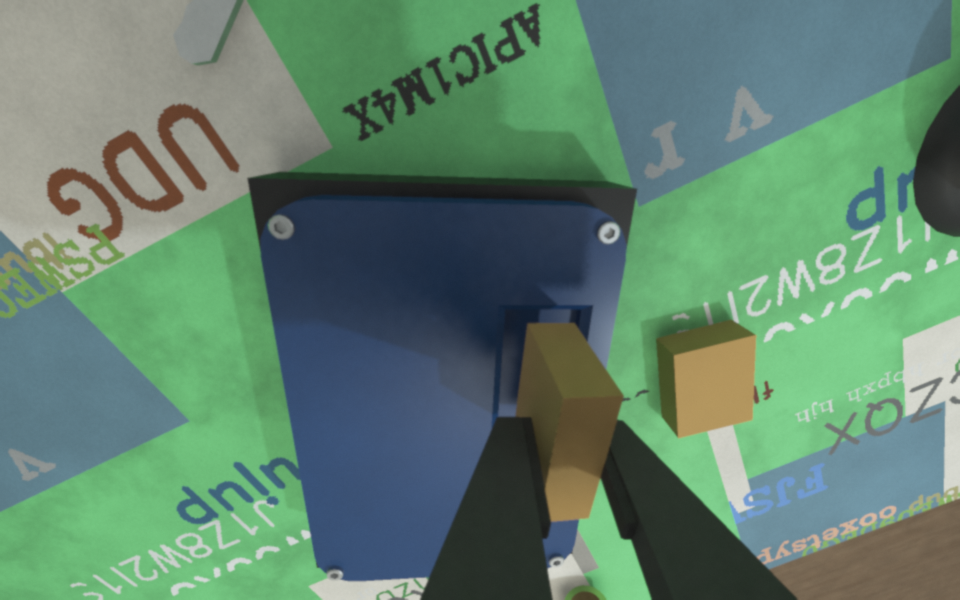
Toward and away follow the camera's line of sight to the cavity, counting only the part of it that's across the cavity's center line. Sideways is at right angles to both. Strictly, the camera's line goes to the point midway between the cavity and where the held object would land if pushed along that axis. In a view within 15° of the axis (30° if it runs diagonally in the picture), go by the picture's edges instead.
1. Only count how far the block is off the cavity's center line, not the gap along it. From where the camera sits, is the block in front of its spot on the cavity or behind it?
in front

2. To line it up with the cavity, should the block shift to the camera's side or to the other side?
the other side

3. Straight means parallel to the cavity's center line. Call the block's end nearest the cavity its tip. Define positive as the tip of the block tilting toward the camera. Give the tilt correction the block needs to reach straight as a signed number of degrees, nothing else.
-5

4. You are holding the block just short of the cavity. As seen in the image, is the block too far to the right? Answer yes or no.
Yes

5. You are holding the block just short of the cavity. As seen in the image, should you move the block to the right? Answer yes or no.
No
